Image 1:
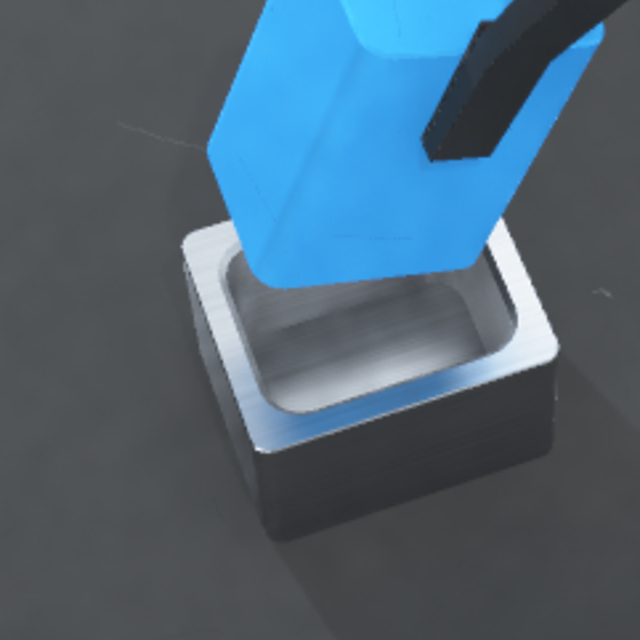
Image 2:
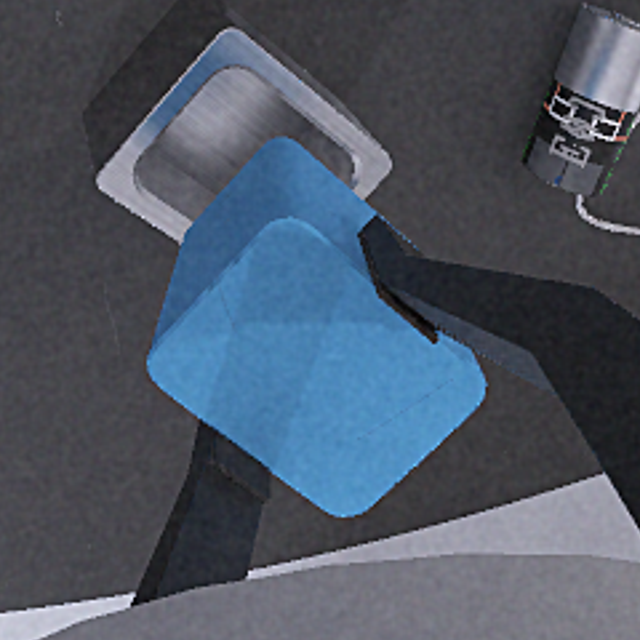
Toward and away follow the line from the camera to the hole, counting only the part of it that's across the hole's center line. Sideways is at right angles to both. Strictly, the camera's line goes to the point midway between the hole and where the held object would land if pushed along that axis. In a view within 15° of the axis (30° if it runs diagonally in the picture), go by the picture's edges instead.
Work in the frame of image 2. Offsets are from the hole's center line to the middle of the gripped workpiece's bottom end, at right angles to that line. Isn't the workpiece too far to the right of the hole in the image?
Yes

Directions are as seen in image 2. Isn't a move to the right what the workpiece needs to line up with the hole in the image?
No

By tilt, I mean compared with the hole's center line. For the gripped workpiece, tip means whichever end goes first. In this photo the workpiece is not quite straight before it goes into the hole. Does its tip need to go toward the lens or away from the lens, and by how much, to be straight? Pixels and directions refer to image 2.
Toward the lens, 19.7°

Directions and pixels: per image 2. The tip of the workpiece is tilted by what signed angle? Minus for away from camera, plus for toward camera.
-19.7°

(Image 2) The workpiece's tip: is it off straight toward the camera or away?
Away, by 19.7°.

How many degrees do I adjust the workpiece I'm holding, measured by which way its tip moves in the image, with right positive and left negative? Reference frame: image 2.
-7.2°

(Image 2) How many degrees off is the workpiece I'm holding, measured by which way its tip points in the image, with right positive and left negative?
7.2°

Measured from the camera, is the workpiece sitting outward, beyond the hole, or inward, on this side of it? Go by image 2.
Outward
